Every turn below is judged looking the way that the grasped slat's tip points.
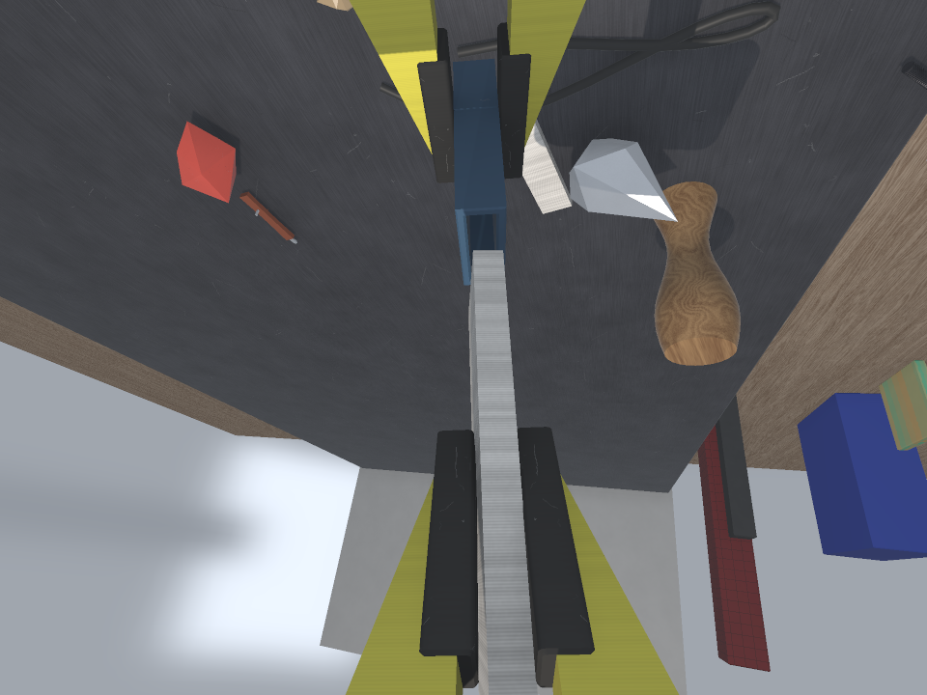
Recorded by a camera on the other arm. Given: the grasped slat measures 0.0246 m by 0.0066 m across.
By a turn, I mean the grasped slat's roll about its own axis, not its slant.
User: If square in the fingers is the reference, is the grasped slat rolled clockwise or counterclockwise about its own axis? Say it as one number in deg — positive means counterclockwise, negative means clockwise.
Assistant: -6

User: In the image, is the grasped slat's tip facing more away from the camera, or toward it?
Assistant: away

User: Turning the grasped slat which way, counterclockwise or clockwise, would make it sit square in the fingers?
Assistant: counterclockwise
